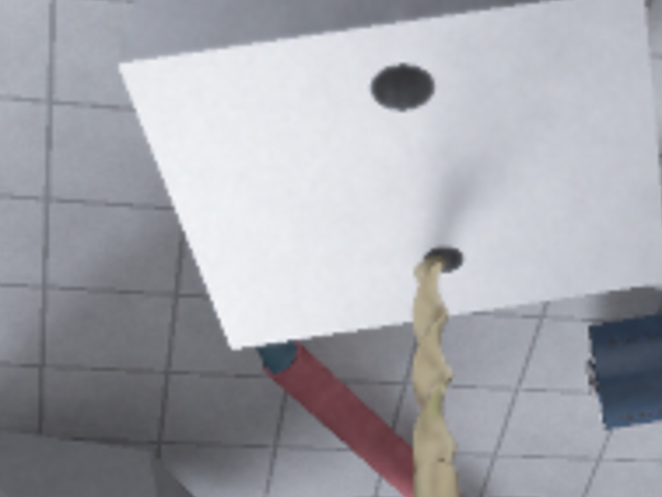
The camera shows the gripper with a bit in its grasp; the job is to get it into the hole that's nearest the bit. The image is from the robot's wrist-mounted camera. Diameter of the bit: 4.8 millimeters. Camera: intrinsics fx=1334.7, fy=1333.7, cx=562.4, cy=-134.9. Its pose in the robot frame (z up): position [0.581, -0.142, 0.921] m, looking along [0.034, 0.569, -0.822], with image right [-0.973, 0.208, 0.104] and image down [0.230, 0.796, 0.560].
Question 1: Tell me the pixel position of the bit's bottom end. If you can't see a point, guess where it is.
(429, 265)
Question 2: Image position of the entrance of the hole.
(443, 260)
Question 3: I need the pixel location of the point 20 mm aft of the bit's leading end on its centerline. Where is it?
(432, 360)
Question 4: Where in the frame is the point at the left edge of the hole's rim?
(422, 261)
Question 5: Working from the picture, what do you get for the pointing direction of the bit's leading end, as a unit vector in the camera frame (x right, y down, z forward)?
[-0.11, -0.28, 0.95]
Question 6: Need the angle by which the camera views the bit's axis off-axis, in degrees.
33 degrees
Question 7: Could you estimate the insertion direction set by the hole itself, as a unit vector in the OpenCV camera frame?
[-0.10, -0.56, 0.82]
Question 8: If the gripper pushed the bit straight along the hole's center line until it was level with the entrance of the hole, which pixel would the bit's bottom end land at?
(429, 262)
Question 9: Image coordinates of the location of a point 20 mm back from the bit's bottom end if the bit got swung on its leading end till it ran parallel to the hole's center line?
(433, 399)
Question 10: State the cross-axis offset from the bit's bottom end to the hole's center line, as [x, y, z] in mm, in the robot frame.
[-1.8, 0.2, 0.0]
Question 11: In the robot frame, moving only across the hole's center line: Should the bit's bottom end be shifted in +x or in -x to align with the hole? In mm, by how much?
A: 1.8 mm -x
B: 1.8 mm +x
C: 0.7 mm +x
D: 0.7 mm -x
A
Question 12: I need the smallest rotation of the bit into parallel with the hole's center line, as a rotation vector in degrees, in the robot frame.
[-18, 4, 0]
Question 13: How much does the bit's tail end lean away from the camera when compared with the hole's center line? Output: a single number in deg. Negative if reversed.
-18
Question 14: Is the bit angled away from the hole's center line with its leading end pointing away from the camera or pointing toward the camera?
away
